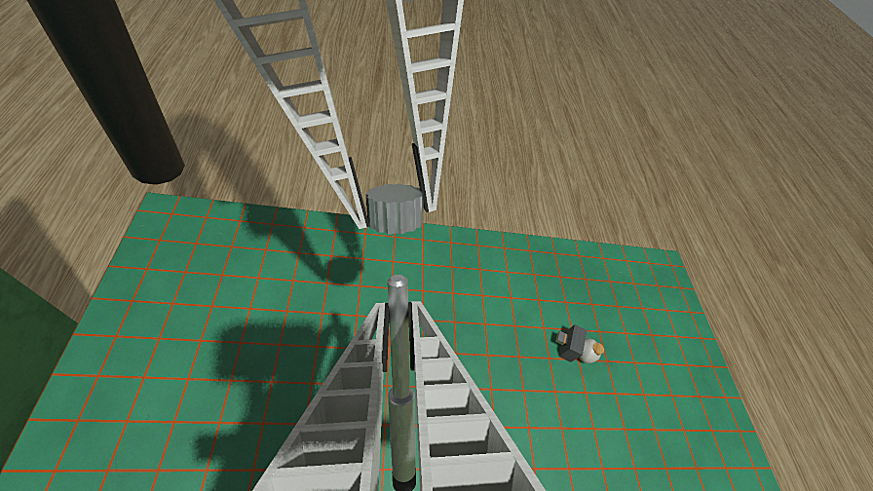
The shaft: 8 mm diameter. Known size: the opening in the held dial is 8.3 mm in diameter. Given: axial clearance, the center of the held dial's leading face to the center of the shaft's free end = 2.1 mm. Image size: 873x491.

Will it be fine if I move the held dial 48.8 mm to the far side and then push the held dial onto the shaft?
No. That move goes the wrong way. Move the held dial 48.8 mm to the near side. Then push it straight on.
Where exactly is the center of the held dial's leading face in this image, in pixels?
x=395, y=222
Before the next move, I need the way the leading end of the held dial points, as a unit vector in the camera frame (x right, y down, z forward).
[-0.02, 0.89, 0.46]
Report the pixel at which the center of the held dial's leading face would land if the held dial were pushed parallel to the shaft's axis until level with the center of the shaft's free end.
x=395, y=226
